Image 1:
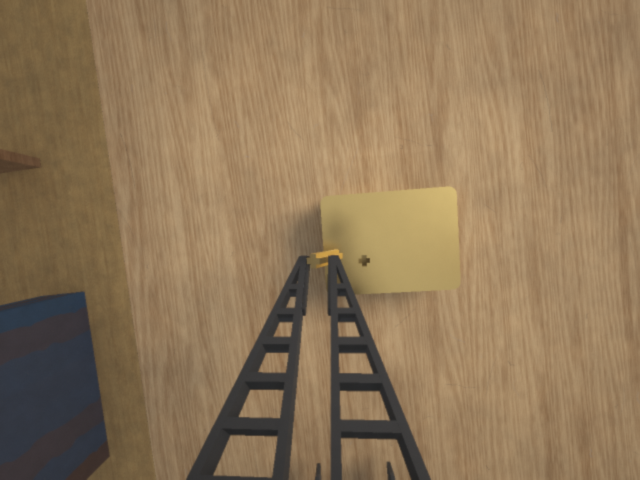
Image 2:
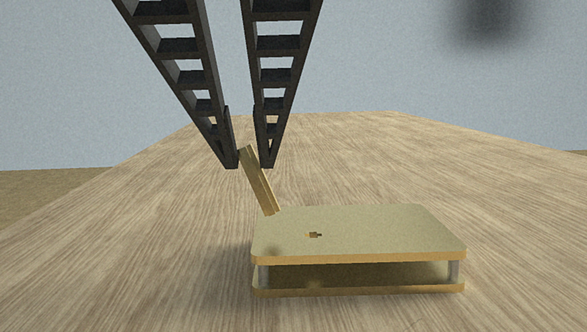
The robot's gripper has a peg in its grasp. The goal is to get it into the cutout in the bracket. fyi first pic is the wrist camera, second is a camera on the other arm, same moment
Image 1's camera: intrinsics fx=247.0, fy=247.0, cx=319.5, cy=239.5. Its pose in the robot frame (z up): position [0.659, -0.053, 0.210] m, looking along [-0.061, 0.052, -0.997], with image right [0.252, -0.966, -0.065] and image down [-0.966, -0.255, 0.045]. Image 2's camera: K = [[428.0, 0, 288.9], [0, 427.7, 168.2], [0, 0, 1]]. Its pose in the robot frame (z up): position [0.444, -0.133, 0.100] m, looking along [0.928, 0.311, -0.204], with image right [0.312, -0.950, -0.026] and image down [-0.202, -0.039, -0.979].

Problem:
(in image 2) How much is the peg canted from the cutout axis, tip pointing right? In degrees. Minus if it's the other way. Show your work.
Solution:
Tip at (272, 212)
30 mm back along its center line: (249, 159)
If it were straight, that would be at (270, 155)
The difference has a component of 22.2 px left
At about 2.0 px/mm, that's 22.2 / 2.0 = 11.1 mm
Its tail end leans asin(11.1 / 30) = 22° that way, so its tip points right
Final answer: 22
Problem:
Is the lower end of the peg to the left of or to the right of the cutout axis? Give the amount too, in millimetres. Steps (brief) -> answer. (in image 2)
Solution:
Tip at (272, 212), cutout at (313, 234)
Gap along the axis ≈ 10.2 mm
Pushed straight in, it lands at (273, 231)
Its miss has a component of 39.6 px left
Scale that way ≈ 1.96 px/mm
Offset = 39.6 / 1.96 = 20.2 mm
Final answer: 20.2 mm left
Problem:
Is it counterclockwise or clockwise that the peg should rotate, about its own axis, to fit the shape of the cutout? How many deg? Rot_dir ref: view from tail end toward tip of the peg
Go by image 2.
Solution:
2 deg counterclockwise
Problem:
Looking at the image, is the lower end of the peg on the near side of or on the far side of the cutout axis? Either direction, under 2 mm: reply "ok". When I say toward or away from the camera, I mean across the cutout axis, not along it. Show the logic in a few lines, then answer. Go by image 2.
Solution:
Tip at (272, 212), cutout at (313, 234)
Gap along the axis ≈ 10.2 mm
Pushed straight in, it lands at (273, 231)
Its miss has a component of 4.2 px to the far side
Scale that way ≈ 0.69 px/mm
Offset = 4.2 / 0.69 = 6.1 mm
Final answer: far side
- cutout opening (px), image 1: (364, 260)
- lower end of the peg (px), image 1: (336, 255)
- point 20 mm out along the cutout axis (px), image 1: (367, 264)
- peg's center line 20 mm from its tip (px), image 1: (325, 258)
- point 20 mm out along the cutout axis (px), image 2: (312, 196)
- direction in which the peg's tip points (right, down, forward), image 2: [0.39, 0.91, 0.15]
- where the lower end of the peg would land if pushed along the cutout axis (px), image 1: (336, 254)
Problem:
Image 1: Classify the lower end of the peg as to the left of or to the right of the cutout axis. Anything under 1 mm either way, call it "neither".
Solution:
left
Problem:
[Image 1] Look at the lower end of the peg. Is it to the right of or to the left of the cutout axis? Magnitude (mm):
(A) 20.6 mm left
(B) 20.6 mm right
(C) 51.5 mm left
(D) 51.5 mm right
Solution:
A
